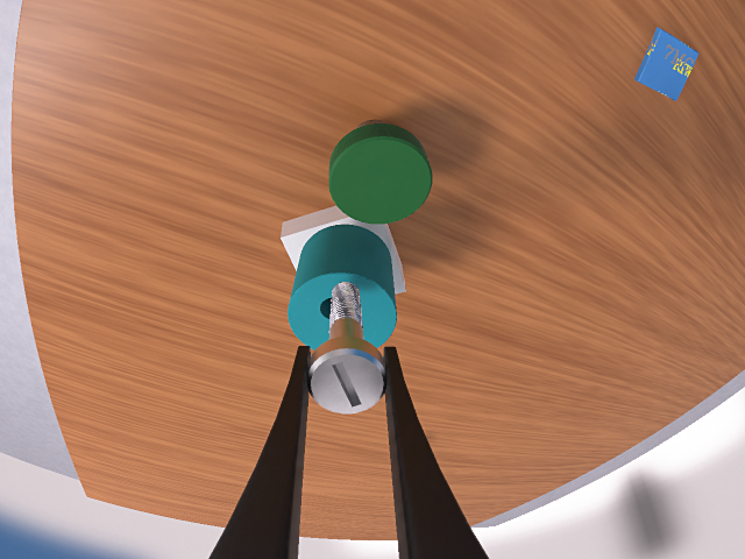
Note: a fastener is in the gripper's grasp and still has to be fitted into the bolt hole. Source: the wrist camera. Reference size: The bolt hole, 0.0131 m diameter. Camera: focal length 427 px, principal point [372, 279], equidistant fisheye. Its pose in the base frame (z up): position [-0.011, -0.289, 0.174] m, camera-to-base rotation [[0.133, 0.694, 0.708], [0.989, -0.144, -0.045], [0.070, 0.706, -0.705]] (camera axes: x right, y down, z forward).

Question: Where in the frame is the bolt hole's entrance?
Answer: [334, 309]
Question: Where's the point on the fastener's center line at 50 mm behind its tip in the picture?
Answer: [346, 356]
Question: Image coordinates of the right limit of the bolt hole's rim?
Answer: [348, 310]
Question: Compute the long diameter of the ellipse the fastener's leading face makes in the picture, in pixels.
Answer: 27 px
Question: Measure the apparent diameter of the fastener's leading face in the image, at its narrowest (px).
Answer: 25 px
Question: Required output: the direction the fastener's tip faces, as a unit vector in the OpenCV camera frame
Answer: [-0.06, -0.36, 0.93]
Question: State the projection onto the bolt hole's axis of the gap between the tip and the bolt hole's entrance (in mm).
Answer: 8 mm
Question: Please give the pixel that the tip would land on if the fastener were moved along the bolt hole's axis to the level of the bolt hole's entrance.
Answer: [346, 283]
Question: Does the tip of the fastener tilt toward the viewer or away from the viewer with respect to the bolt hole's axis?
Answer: away
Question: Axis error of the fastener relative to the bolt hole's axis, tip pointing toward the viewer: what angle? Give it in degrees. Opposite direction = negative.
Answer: -14
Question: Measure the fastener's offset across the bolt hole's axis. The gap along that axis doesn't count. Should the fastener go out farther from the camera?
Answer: Yes
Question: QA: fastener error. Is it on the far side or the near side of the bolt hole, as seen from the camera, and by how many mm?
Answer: Near side, 15 mm
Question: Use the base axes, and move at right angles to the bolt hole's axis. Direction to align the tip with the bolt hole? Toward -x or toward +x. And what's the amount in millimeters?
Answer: +x, 13 mm
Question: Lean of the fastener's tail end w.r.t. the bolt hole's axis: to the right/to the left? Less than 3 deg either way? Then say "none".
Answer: none
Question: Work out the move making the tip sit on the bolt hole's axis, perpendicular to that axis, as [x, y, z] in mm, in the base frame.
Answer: [12.9, -8.0, 2.2]
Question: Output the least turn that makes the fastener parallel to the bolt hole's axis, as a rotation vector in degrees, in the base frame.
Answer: [5, 13, 1]
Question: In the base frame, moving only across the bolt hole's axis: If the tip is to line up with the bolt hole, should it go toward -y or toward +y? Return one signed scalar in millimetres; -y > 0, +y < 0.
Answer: 8
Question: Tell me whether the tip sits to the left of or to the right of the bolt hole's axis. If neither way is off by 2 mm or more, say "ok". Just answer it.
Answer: right
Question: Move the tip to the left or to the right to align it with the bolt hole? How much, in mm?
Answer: left, 4 mm
